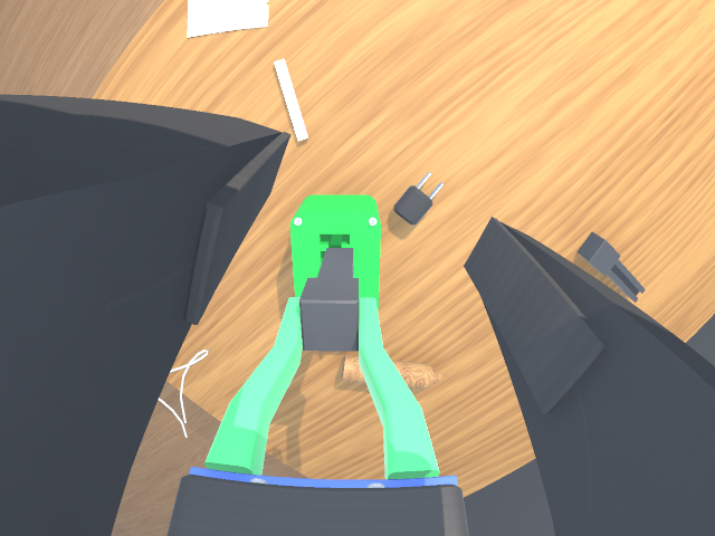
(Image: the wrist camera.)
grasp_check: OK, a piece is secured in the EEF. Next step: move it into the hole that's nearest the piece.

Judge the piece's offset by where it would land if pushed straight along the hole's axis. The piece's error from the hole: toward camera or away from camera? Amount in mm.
Away from camera, 5.1 mm.
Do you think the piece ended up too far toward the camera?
No
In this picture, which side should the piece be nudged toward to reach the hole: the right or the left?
It should be nudged toward the left.
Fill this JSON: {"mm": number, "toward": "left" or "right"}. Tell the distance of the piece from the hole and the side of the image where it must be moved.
{"mm": 4.8, "toward": "left"}
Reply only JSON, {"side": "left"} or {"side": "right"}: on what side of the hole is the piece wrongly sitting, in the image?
{"side": "right"}
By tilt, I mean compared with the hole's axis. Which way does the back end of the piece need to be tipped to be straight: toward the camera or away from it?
The back end needs to be tipped away from the camera.
